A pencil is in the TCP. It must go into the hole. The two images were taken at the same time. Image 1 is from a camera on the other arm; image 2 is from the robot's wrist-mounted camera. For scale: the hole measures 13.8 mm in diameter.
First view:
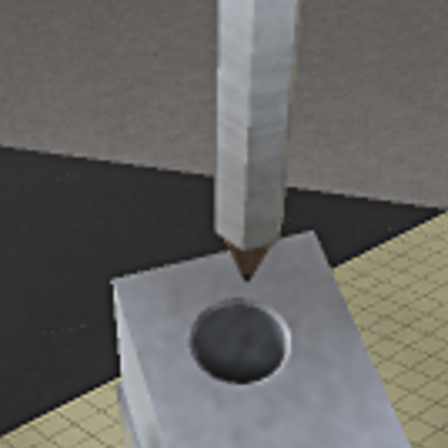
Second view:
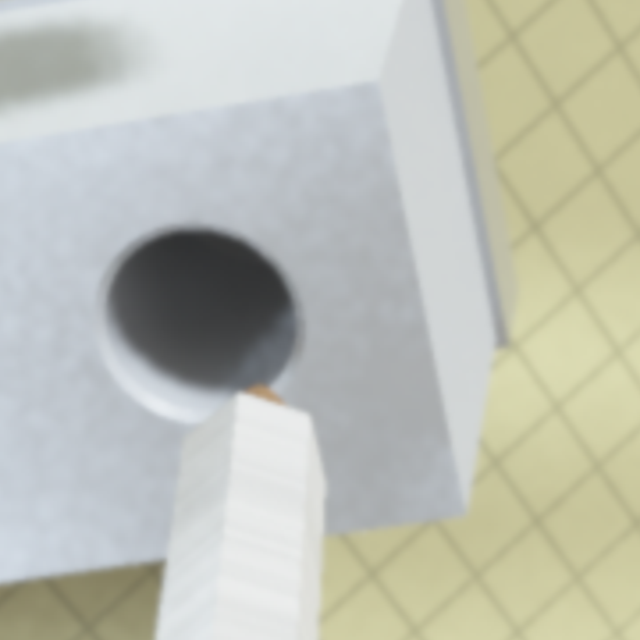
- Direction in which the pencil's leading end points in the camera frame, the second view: [0.00, -0.52, 0.85]
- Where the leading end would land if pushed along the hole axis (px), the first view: (244, 309)
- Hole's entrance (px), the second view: (199, 325)
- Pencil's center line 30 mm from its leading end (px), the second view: (243, 579)
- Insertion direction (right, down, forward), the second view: [0.09, -0.53, 0.85]
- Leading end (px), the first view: (246, 279)
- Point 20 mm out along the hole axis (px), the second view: (157, 439)
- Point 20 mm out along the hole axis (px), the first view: (246, 263)
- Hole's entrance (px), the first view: (240, 340)
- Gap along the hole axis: 8.2 mm

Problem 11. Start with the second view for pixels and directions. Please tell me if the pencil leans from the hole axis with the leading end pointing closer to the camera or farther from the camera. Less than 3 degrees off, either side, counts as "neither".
neither

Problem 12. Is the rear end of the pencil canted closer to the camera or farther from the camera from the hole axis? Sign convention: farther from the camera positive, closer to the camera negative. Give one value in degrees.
-2

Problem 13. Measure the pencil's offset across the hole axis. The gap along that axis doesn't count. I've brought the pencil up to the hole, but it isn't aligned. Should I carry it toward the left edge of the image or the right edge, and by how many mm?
The left edge, 5.5 mm
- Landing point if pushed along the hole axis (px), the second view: (275, 344)

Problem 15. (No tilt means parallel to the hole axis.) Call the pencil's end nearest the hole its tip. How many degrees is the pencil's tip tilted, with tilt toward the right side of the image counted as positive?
-5°

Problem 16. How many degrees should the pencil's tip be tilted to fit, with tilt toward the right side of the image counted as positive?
5°
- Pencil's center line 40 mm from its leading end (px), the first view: (258, 63)
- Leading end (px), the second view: (261, 389)
